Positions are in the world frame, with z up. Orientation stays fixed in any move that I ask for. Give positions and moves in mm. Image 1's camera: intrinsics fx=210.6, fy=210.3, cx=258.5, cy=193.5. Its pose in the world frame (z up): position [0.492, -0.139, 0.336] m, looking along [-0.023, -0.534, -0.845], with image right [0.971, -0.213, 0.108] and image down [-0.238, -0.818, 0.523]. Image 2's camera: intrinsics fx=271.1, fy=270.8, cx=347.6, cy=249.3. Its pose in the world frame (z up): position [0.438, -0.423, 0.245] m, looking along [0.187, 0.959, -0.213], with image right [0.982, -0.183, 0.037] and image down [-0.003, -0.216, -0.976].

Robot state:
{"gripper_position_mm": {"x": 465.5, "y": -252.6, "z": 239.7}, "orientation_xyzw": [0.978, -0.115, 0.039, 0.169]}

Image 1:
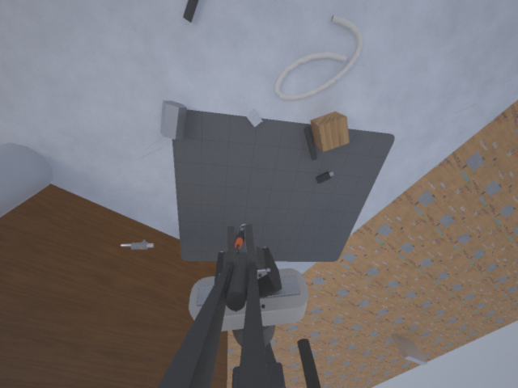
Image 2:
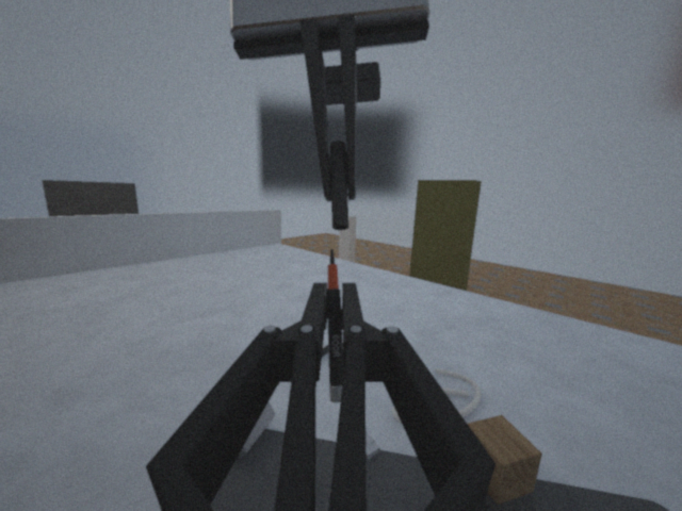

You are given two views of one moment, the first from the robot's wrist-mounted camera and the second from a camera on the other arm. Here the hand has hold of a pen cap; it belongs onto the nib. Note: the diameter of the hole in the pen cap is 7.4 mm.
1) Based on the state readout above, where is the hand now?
{"x": 465.5, "y": -252.6, "z": 239.7}
